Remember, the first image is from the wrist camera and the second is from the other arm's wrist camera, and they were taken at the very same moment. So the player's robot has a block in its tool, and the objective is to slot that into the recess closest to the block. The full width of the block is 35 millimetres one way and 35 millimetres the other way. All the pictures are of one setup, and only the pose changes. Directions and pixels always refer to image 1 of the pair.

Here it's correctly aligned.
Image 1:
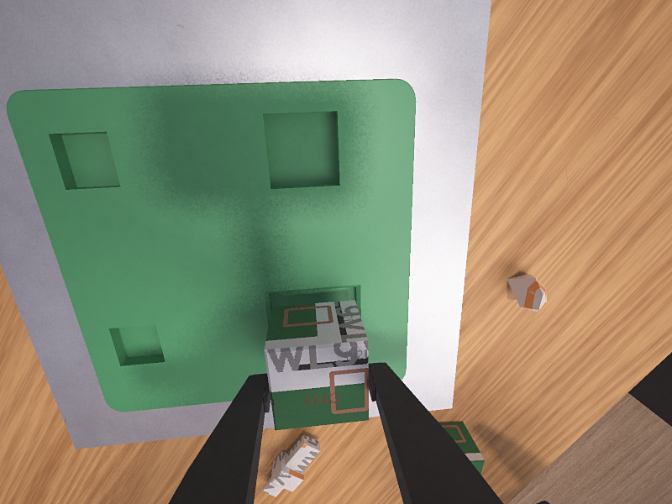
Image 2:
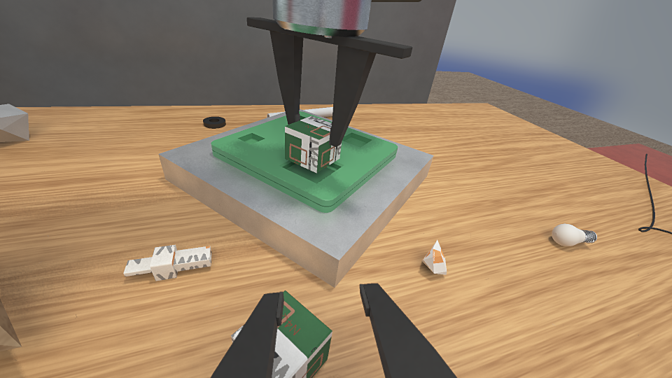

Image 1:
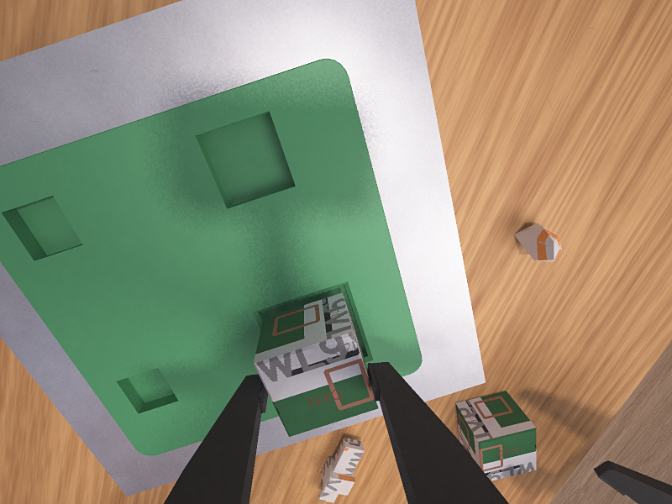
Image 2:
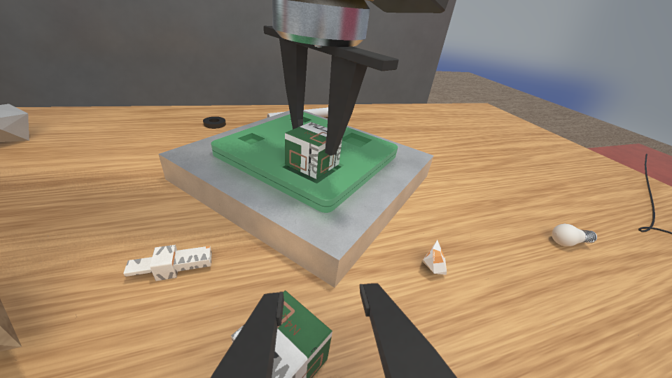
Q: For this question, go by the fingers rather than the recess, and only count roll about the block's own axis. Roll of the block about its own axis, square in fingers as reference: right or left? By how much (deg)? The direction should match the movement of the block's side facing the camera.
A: left, 14.8 deg
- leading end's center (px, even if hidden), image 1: [315, 337]
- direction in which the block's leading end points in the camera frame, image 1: [-0.09, -0.33, 0.94]
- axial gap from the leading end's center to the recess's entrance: 0.5 mm

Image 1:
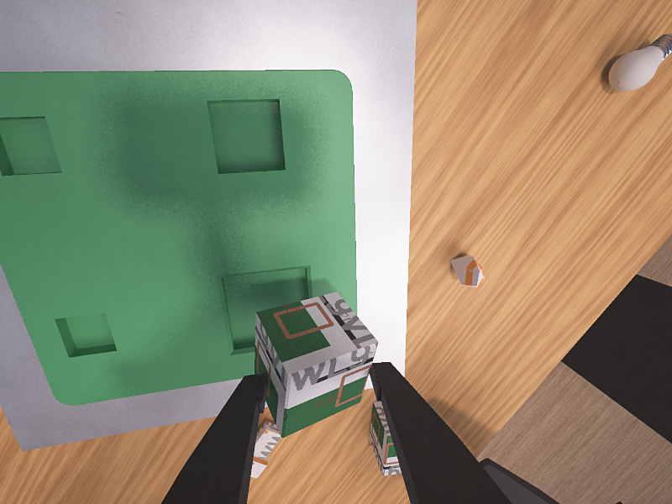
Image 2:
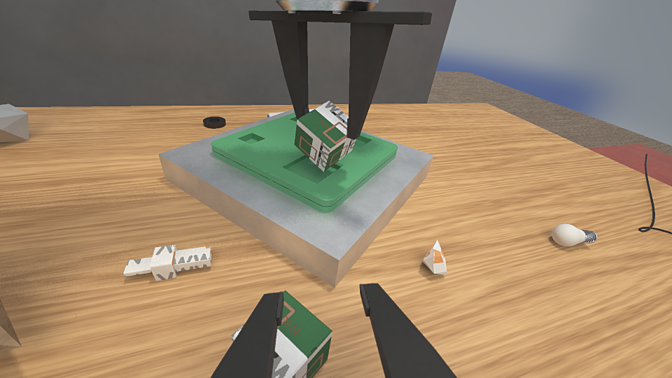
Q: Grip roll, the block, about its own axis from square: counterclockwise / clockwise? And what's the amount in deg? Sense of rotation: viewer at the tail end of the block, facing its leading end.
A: clockwise, 10.3 deg
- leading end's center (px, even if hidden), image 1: [294, 331]
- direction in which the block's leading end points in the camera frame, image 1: [-0.50, -0.52, 0.70]
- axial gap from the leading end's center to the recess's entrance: 20.9 mm

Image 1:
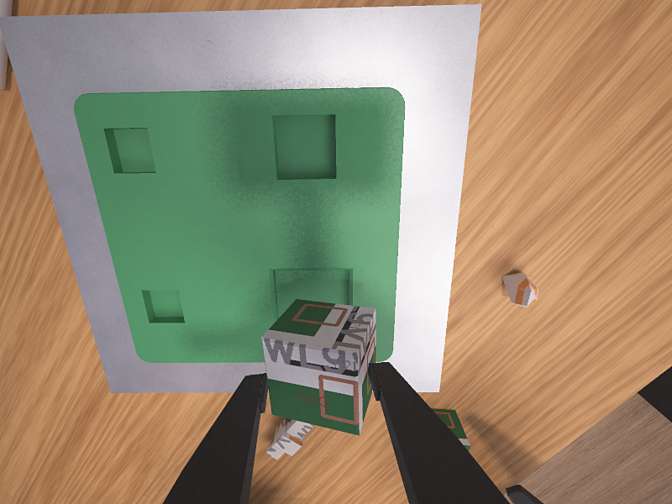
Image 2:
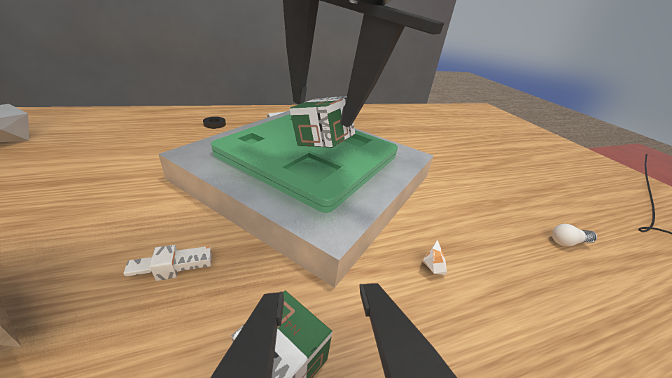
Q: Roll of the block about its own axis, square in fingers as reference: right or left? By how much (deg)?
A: 0.0 deg
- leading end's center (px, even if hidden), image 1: [336, 338]
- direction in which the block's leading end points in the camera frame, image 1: [0.31, -0.33, 0.89]
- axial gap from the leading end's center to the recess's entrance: 29.4 mm

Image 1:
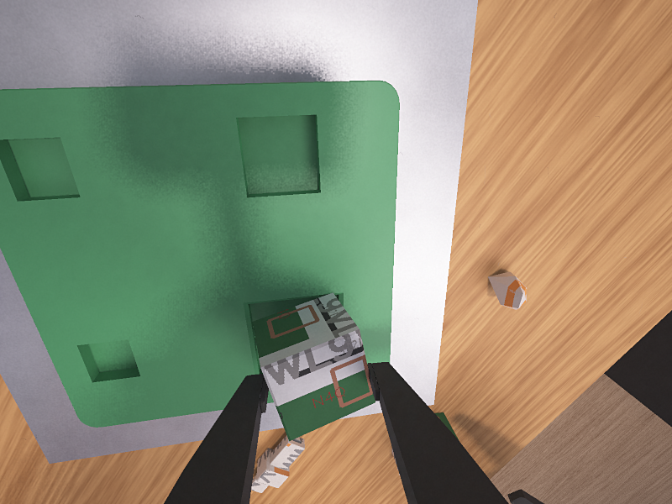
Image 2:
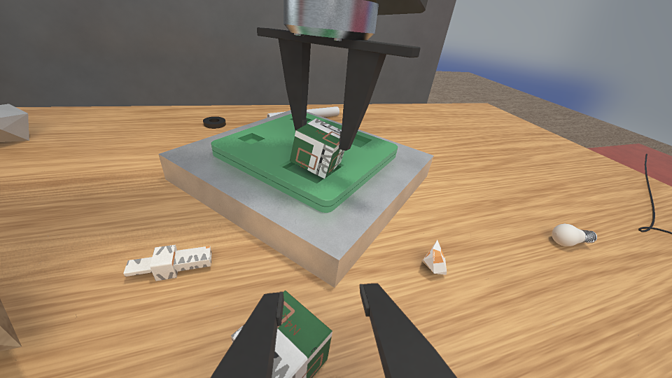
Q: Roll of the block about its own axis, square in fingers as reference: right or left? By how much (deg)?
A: left, 10.2 deg
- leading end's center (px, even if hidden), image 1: [303, 339]
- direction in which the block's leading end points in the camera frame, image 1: [-0.31, -0.31, 0.90]
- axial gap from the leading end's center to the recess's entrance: 3.3 mm

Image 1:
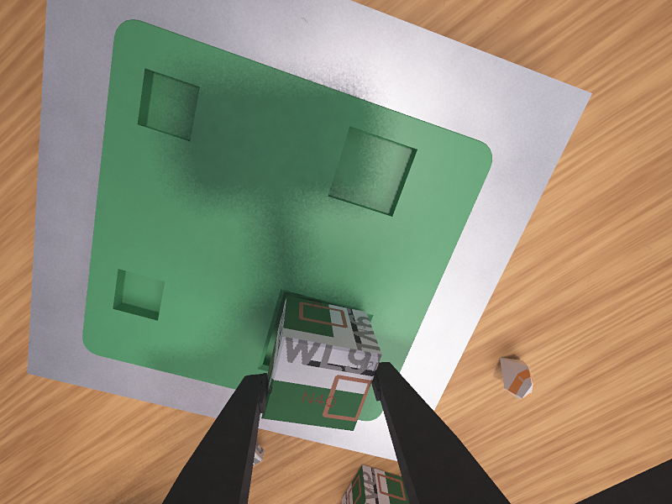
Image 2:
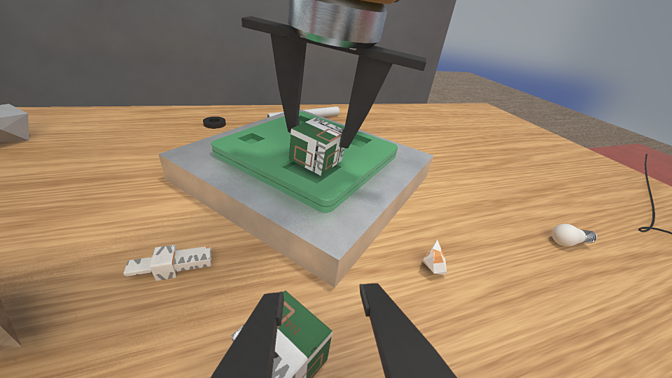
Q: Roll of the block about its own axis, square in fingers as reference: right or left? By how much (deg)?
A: right, 17.9 deg
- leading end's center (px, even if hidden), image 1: [316, 337]
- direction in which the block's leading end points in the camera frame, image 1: [-0.09, -0.33, 0.94]
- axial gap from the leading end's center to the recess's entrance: 3.2 mm
